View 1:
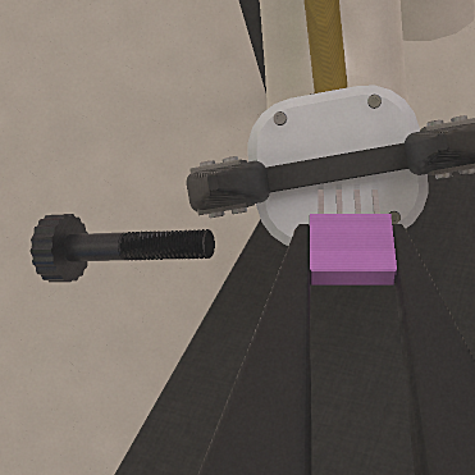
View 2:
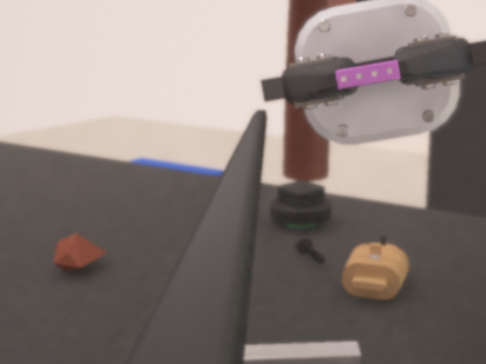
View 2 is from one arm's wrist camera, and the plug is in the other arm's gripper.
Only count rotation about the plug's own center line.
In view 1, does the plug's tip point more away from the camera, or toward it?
away
